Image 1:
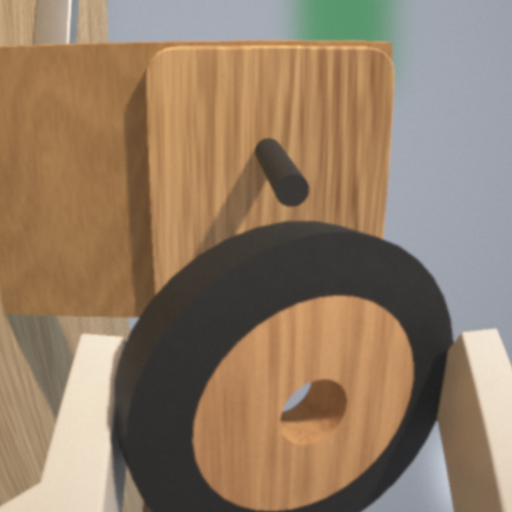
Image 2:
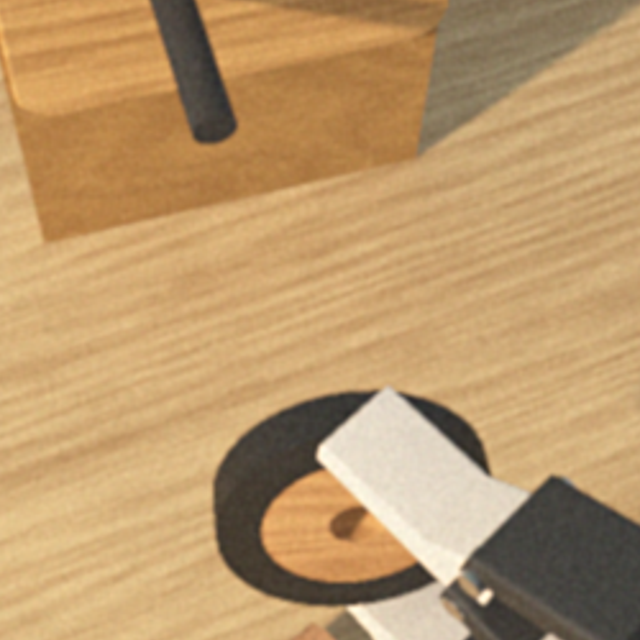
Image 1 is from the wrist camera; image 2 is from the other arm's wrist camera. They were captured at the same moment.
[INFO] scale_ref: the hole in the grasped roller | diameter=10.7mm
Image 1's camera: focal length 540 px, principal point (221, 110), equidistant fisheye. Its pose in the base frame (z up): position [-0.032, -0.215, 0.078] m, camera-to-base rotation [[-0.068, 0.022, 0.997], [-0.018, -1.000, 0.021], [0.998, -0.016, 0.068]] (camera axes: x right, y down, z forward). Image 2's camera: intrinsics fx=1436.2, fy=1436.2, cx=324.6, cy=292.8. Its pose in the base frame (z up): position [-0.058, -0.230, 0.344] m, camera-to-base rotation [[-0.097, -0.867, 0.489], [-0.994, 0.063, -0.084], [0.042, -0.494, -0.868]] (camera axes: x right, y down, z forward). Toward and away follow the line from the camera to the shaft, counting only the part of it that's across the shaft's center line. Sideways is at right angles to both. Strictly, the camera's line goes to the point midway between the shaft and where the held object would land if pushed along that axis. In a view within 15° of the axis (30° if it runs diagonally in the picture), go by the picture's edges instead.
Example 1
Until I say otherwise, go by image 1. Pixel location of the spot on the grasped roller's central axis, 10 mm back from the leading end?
(314, 412)
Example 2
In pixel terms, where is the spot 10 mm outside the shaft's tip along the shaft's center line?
(299, 202)
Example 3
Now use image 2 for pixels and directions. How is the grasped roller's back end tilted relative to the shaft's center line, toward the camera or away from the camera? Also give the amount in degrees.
toward, 19°
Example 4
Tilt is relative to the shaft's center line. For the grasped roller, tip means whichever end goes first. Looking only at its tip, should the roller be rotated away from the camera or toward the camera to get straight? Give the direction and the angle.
Toward the camera, 19°
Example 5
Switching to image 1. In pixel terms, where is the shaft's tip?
(292, 190)
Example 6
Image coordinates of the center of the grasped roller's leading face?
(281, 383)
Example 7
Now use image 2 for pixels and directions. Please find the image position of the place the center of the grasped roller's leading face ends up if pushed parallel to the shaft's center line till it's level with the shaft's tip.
(245, 167)
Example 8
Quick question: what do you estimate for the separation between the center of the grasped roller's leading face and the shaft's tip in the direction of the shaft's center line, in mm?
74.1 mm
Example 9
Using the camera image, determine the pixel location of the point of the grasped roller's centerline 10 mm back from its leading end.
(357, 524)
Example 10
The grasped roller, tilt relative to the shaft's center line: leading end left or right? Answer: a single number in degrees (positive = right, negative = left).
+7
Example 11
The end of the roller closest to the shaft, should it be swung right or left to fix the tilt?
It should be swung left.
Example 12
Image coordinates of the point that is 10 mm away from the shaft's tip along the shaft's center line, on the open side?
(228, 169)
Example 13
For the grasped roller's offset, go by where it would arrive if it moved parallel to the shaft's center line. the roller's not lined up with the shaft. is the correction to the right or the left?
to the left
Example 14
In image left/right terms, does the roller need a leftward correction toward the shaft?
Yes
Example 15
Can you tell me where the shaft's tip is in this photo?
(215, 130)
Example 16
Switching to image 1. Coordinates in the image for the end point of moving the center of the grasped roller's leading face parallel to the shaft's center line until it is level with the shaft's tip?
(235, 213)
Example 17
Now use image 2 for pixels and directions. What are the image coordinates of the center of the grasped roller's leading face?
(350, 481)
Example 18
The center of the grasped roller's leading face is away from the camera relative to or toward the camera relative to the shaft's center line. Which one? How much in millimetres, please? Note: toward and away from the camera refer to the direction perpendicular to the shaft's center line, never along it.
away, 16.5 mm
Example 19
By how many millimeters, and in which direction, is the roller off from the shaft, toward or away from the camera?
16.5 mm away from the camera
